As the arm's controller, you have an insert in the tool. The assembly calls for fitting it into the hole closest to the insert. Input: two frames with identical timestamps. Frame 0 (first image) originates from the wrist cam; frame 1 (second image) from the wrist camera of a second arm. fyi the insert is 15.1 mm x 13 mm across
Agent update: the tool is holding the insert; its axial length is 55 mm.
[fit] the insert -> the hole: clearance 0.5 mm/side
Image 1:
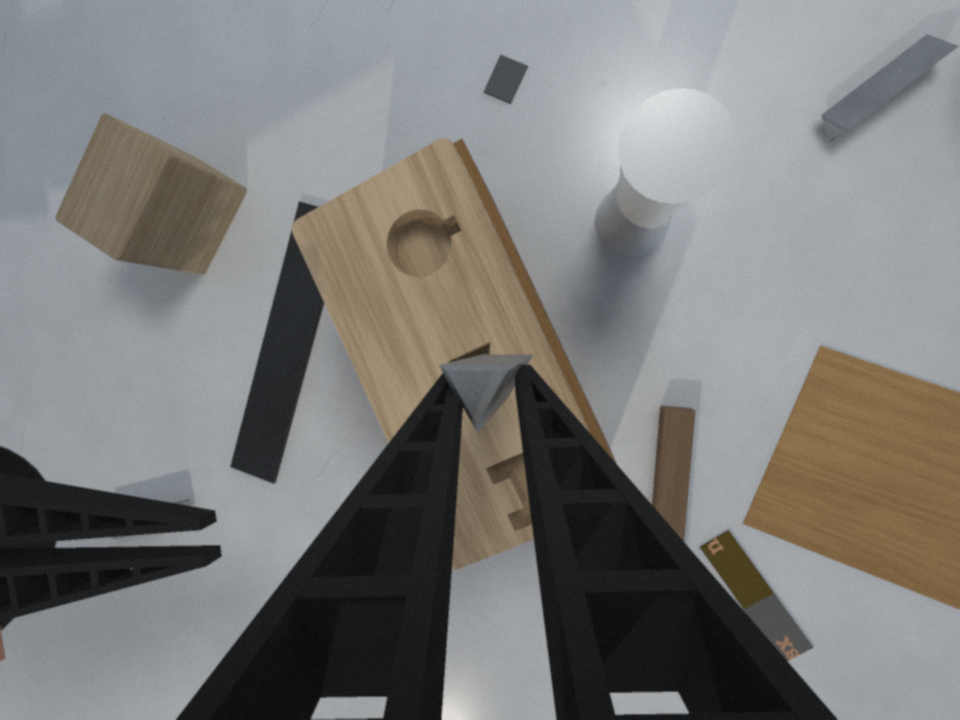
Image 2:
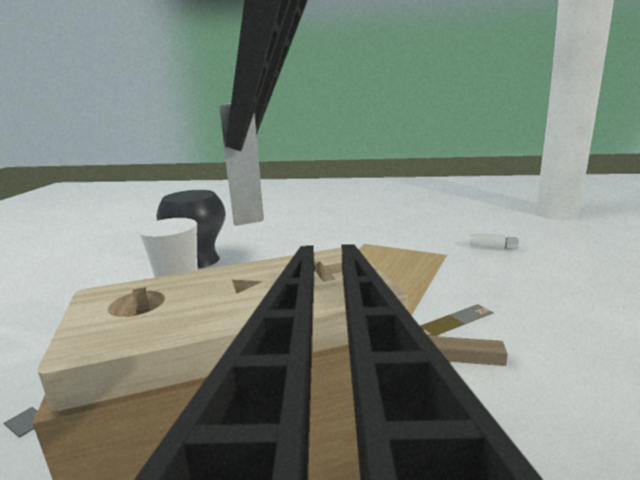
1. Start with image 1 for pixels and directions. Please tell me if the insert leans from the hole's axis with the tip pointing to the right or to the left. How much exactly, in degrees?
0°

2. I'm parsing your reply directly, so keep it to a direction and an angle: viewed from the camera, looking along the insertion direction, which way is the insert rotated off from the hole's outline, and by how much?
clockwise 25°

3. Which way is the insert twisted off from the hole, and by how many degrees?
Clockwise, 25°

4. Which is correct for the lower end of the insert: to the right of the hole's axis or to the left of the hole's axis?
Right

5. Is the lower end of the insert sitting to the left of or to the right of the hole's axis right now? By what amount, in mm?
15.0 mm right
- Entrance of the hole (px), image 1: x=474, y=364
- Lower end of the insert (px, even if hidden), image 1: x=508, y=368
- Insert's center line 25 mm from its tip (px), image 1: x=497, y=375
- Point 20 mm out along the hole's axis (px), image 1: x=463, y=367
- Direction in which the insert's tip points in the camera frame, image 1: [0.17, -0.05, 0.98]
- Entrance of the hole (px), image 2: x=244, y=284
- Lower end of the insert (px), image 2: x=247, y=222
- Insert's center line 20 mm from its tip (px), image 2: x=242, y=181
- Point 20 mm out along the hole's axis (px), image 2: x=239, y=245
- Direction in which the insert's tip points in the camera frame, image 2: [0.04, 0.94, 0.35]
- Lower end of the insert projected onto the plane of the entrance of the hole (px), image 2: x=252, y=271
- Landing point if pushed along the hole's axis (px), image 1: x=516, y=363
